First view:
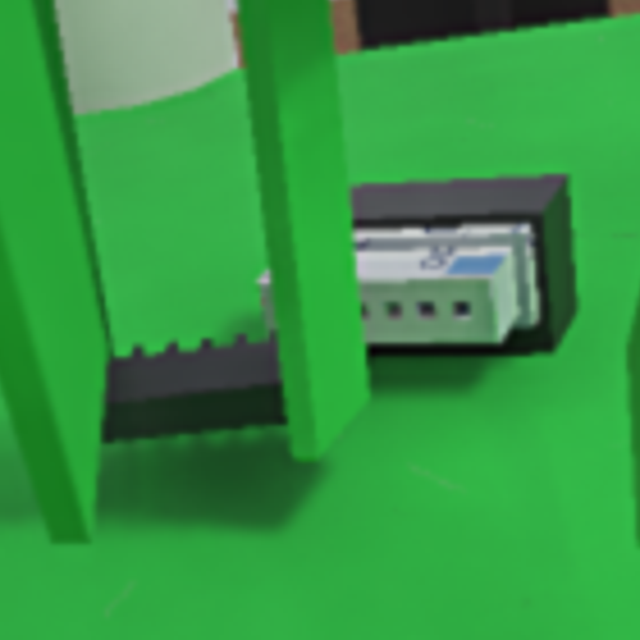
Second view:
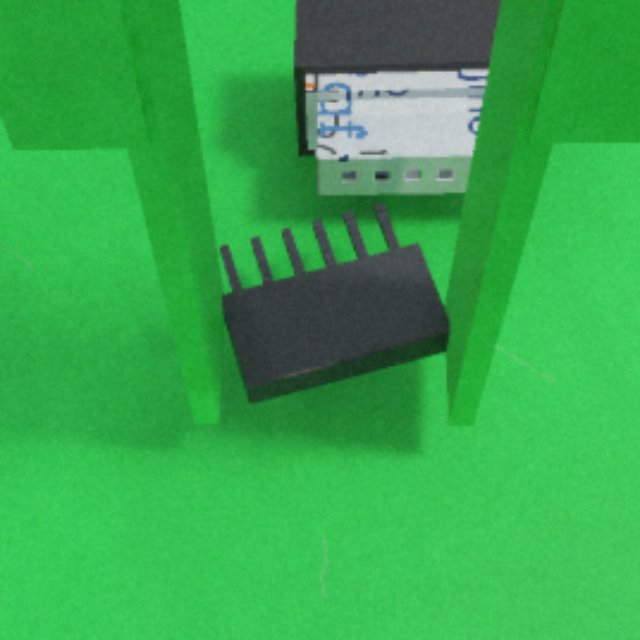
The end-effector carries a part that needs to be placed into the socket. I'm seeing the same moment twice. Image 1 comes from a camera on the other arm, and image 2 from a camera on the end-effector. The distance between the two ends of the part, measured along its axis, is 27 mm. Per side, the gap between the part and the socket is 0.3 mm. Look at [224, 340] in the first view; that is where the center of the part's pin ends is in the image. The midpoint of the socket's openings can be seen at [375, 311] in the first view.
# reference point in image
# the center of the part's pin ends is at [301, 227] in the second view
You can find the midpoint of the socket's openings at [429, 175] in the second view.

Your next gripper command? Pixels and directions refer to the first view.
Tilt the part's tail end 16.7° to the left and 4.2° toward the bottom of the picture, pivoting on its leading end. Shift the part 19.8 mm to the right and 4.1 mm toward the top of the picture. Then slide it straight in.
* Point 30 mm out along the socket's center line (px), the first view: [306, 398]
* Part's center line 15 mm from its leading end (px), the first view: [216, 379]
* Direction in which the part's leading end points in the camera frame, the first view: [0.09, -0.50, 0.86]
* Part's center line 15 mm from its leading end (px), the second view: [328, 304]
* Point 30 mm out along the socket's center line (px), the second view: [433, 342]
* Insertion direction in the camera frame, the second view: [0.04, -0.93, 0.36]
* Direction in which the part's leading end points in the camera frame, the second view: [-0.25, -0.89, 0.39]
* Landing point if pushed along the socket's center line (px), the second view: [302, 179]
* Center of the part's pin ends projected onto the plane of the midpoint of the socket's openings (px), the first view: [247, 316]
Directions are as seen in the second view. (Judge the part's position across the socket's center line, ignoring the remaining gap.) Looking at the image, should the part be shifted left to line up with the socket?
No
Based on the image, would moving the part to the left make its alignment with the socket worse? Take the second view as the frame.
Yes
